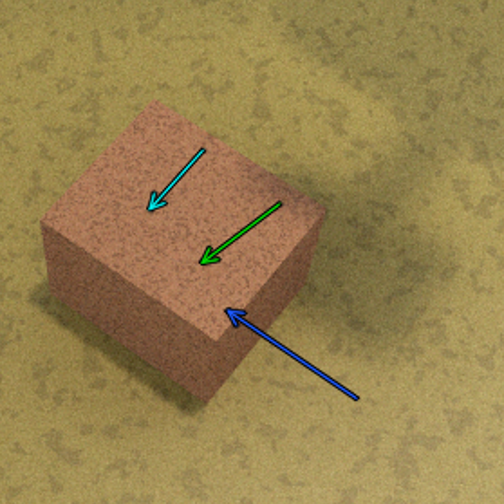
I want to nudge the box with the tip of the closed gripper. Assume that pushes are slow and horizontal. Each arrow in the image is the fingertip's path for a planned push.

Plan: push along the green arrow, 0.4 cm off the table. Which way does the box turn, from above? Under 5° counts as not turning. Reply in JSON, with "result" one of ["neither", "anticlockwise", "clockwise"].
{"result": "neither"}
